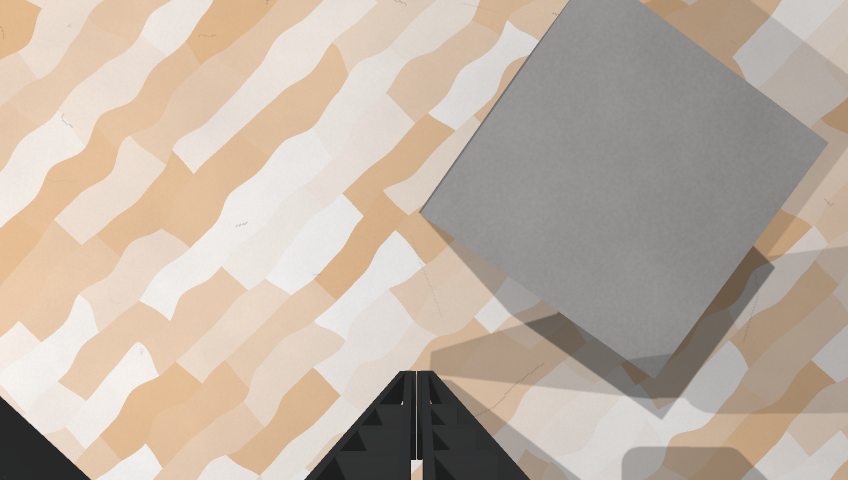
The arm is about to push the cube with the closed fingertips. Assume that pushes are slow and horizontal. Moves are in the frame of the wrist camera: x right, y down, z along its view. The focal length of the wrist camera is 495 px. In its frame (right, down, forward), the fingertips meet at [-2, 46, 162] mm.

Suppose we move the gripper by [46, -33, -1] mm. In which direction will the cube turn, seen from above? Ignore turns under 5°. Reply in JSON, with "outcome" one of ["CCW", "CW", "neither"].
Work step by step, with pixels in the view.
The push goes from [416, 381] to [556, 281].
In the view, it goes mostly right.
The center of mass is at [577, 185]. Projected to the push's height, it's at [558, 188].
The push's line passes below the center of mass.
Pushing right, below the center of mass, turns it counterclockwise.
Answer: {"outcome": "CCW"}

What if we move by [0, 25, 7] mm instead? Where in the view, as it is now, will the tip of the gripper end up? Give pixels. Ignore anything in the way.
[416, 450]

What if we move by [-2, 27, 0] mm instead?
[411, 464]
